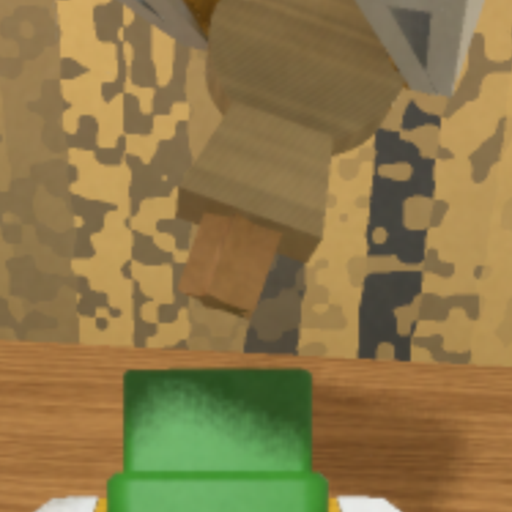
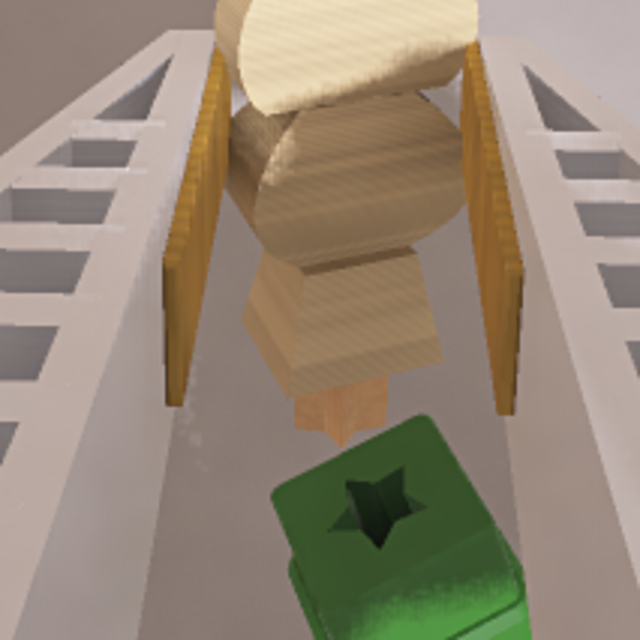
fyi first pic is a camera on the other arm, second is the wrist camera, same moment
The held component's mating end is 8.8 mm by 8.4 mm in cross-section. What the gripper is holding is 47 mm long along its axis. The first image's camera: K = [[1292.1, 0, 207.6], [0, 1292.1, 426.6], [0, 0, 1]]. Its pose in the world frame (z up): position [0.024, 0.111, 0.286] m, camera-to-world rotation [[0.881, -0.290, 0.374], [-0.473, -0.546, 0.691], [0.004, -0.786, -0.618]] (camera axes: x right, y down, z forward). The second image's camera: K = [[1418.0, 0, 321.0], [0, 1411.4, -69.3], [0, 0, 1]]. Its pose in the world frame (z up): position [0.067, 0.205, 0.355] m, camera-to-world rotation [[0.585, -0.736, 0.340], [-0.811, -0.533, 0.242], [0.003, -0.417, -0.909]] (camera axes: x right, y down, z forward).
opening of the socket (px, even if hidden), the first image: (217, 379)
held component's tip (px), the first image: (218, 304)
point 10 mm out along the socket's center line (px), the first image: (217, 281)
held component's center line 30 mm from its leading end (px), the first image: (310, 43)
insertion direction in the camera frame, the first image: [0.00, 1.00, -0.08]
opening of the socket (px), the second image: (376, 506)
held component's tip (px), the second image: (339, 418)
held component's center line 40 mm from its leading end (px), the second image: (346, 35)
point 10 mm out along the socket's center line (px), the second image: (346, 432)
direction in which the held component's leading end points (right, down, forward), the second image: [-0.01, 0.95, 0.32]
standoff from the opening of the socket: 8.3 mm
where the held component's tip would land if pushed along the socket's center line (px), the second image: (363, 478)
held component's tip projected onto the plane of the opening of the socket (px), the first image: (218, 383)

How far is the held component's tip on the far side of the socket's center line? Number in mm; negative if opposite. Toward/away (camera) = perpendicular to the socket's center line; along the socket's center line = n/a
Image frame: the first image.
3.9

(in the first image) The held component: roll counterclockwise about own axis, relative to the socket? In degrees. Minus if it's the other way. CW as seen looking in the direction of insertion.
3

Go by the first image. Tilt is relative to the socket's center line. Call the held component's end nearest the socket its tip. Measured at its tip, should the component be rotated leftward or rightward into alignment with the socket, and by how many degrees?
Rightward, 19°

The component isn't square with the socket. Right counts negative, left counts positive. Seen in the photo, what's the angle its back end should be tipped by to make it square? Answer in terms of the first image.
19°
